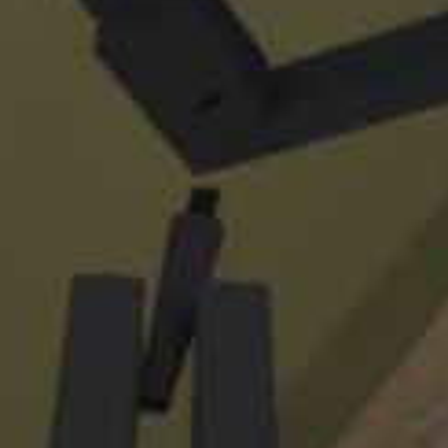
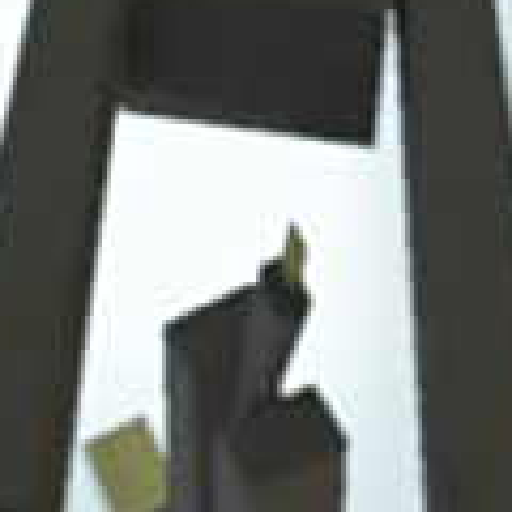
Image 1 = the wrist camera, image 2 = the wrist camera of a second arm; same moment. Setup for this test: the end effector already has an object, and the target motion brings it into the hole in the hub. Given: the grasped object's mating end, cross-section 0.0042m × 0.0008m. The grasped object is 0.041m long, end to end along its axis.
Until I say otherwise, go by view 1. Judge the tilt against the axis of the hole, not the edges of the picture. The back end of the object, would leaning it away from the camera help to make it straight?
Yes
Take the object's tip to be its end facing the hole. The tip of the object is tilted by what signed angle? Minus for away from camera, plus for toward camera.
-4°
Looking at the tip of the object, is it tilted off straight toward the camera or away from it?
Away
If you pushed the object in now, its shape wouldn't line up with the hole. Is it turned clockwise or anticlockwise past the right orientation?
It's turned clockwise past it.
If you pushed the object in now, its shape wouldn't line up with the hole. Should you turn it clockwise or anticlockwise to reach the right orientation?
Turn it anticlockwise.
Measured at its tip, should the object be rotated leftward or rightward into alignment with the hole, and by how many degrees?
Leftward, 7°
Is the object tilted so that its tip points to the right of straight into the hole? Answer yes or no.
yes
